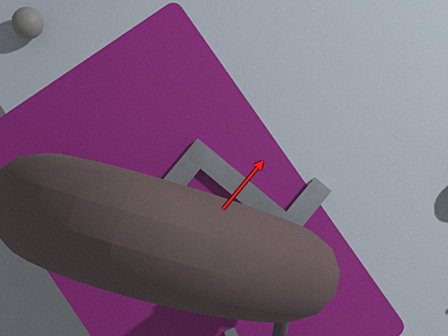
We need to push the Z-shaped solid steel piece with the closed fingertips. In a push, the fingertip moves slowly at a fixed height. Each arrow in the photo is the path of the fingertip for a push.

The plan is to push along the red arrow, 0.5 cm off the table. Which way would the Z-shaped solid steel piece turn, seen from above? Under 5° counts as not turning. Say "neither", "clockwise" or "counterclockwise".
clockwise
